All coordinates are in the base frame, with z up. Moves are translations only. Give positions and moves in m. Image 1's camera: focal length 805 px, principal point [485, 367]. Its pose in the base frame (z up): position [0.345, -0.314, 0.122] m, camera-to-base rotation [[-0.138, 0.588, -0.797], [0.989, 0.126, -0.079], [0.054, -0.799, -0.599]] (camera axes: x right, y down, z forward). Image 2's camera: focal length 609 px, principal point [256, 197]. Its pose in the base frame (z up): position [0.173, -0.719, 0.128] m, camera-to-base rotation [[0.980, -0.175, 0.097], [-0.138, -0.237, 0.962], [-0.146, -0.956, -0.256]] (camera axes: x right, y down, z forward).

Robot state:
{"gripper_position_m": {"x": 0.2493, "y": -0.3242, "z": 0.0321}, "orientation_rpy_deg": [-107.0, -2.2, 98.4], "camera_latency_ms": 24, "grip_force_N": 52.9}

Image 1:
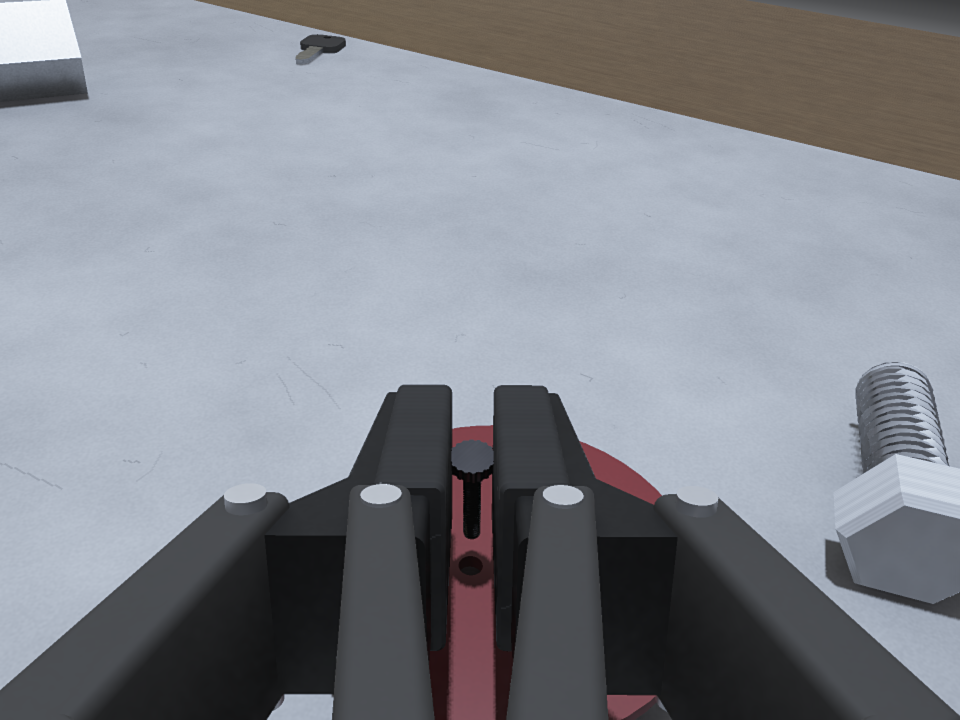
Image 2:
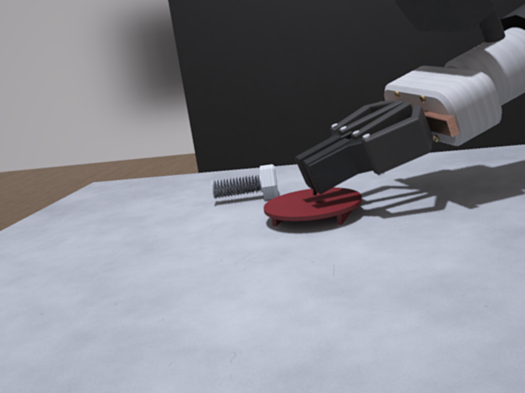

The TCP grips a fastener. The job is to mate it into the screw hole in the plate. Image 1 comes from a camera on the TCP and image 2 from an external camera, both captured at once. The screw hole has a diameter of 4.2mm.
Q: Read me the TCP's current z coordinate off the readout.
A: 0.0321 m
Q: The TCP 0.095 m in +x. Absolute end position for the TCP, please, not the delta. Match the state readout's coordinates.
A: {"x": 0.3443, "y": -0.3242, "z": 0.0321}
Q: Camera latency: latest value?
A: 24 ms
